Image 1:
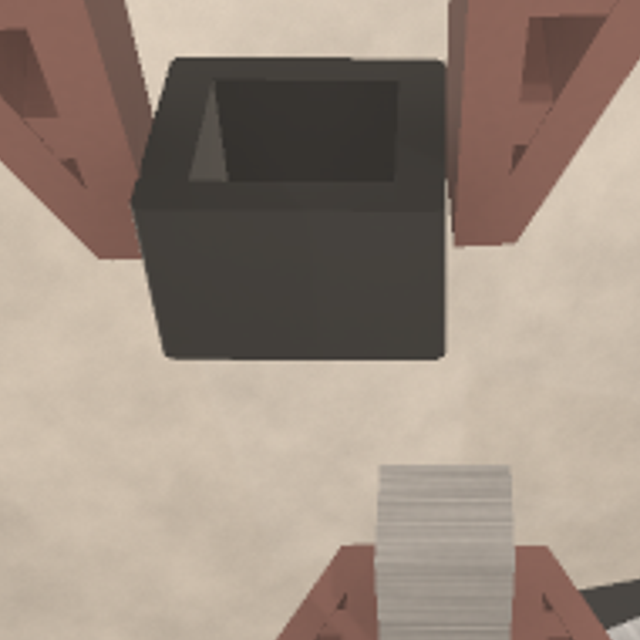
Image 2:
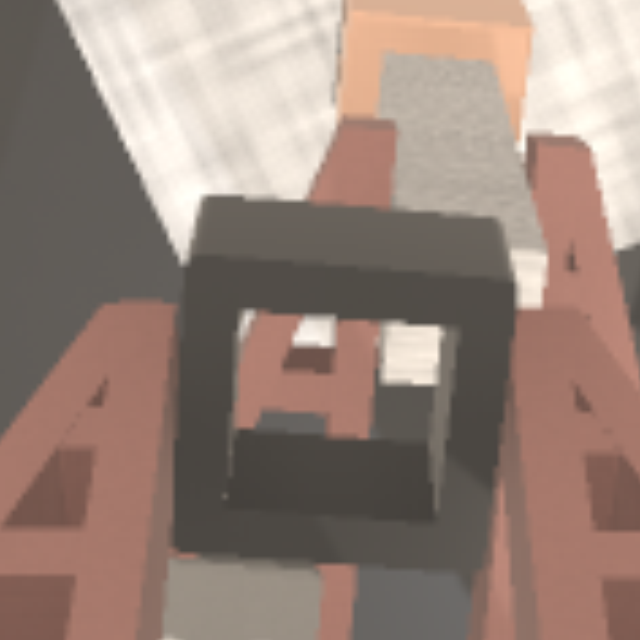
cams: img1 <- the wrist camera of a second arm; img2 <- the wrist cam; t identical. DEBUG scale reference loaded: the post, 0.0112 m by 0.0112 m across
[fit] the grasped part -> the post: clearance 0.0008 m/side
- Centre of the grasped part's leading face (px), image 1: (313, 278)
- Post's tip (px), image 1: (445, 512)
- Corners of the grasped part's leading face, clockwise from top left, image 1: (197, 203), (445, 205), (446, 363), (161, 362)
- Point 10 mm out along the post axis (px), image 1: (445, 420)
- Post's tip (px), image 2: (463, 318)
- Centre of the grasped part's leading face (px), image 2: (340, 346)
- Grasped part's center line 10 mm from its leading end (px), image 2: (339, 409)
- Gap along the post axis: 19.3 mm
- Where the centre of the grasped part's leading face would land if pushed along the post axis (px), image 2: (341, 247)
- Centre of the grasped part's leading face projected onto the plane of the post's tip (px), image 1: (332, 471)
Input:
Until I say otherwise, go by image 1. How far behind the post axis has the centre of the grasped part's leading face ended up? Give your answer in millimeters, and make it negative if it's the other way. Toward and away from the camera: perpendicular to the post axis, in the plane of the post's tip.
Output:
5.3
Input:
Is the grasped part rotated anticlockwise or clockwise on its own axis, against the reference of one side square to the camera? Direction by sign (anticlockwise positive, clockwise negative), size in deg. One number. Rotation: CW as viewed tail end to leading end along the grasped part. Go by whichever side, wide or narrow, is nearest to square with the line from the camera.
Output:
-7
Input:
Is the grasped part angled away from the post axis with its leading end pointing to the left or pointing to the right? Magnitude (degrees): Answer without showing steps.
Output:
0°
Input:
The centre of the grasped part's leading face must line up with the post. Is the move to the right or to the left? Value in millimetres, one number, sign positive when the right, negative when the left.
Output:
9.3
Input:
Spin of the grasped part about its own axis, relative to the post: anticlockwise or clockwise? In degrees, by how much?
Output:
0°
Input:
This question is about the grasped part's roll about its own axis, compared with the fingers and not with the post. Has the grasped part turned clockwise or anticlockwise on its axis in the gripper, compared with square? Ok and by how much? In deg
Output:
Clockwise, 4°
